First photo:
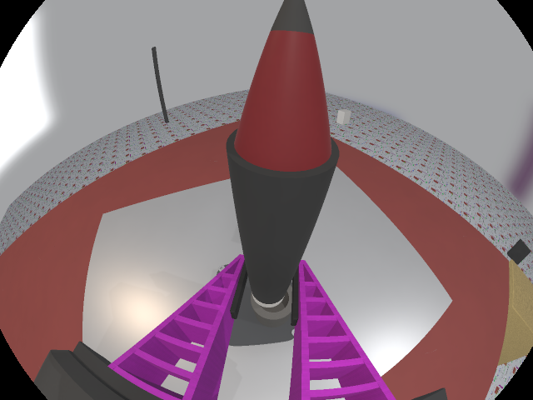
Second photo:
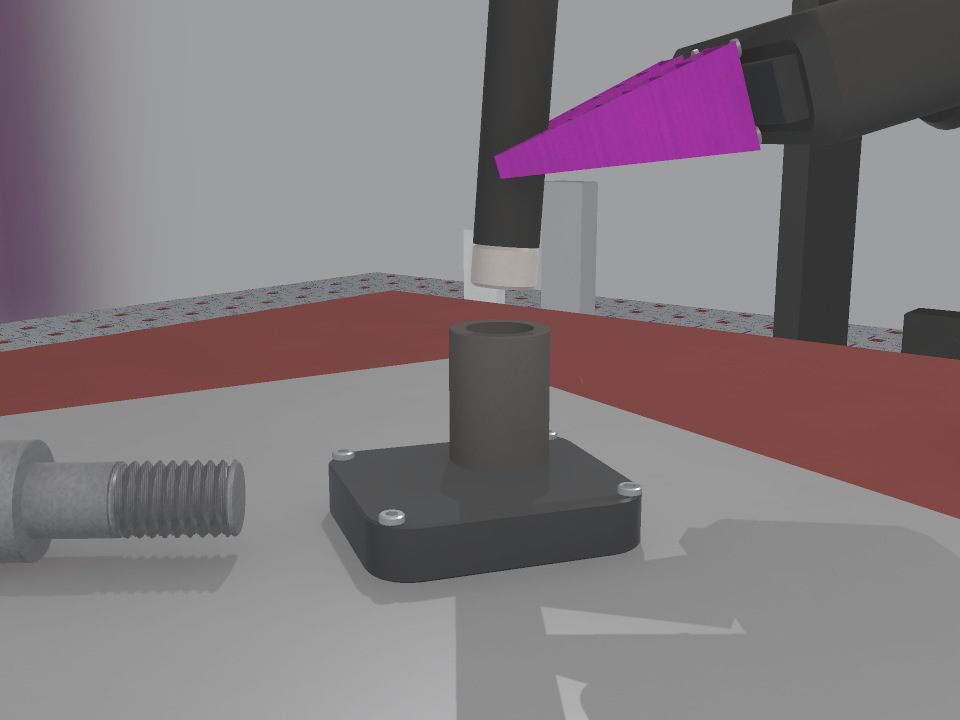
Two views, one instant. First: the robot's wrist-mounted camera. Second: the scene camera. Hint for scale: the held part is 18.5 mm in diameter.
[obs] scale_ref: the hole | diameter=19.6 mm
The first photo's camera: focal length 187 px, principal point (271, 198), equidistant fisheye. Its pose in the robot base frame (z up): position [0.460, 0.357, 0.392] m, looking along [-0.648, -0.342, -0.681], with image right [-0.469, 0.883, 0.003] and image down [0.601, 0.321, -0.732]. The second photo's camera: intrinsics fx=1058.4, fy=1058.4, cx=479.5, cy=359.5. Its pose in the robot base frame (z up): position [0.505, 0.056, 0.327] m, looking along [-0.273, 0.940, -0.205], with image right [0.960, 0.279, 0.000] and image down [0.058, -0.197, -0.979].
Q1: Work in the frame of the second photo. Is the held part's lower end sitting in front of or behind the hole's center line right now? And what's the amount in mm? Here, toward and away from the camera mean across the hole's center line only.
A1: in front, 3 mm

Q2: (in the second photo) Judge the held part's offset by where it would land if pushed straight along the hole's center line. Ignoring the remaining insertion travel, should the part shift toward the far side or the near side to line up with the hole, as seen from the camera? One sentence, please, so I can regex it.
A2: It should shift toward the far side.

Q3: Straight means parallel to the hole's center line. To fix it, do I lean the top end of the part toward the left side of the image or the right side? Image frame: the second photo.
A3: Left side

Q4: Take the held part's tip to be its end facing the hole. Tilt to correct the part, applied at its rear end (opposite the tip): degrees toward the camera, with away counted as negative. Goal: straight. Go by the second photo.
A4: 3°

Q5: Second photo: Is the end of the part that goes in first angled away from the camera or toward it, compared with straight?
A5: toward
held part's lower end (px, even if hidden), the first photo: (268, 292)
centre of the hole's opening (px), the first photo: (273, 297)
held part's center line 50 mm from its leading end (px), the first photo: (272, 257)
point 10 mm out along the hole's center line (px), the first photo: (273, 293)
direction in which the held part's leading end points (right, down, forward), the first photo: [-0.04, 0.68, 0.73]
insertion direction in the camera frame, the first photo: [0.00, 0.73, 0.68]
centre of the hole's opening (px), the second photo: (499, 327)
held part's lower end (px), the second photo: (503, 286)
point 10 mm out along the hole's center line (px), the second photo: (499, 292)
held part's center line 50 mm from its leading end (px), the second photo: (516, 103)
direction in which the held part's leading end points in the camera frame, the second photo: [-0.07, 0.99, 0.16]
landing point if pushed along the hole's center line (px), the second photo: (502, 329)
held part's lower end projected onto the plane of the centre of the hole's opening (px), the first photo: (268, 298)

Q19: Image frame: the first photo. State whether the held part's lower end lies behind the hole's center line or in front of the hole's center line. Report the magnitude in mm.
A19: 0 mm
